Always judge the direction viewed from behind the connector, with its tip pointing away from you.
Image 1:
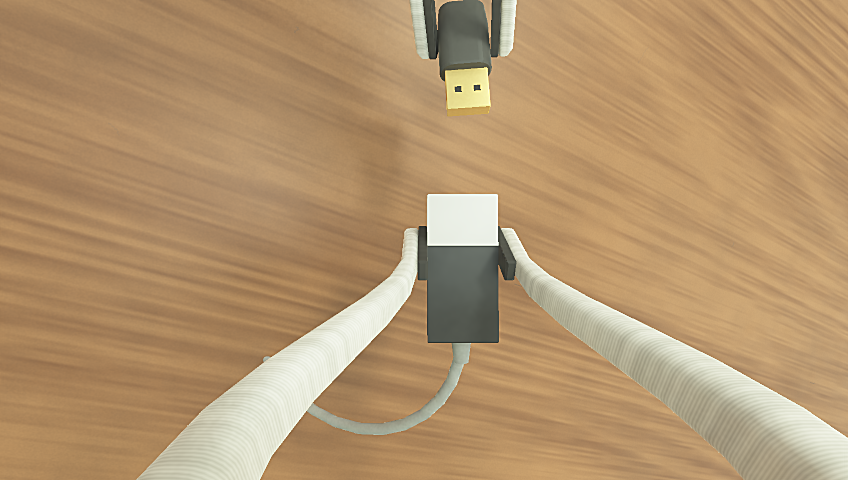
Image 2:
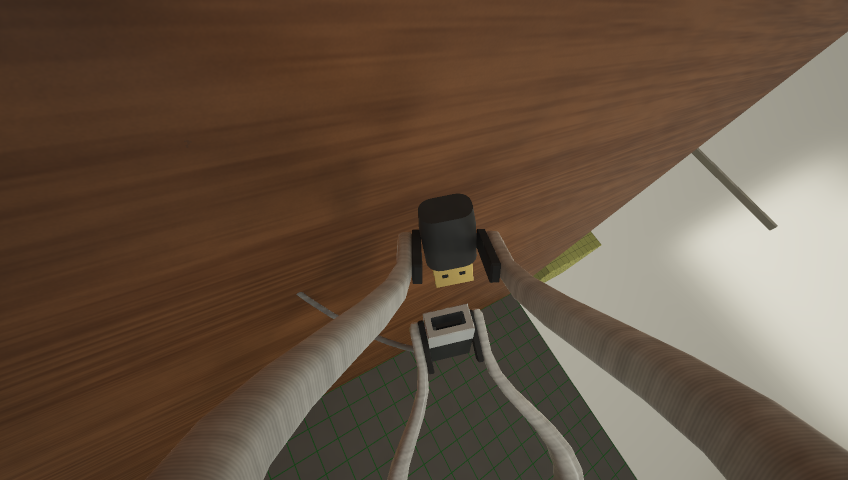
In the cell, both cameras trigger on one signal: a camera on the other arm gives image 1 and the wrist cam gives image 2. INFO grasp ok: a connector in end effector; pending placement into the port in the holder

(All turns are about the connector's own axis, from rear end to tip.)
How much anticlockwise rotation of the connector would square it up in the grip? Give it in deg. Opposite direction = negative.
-7
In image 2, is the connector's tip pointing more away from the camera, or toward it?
Away
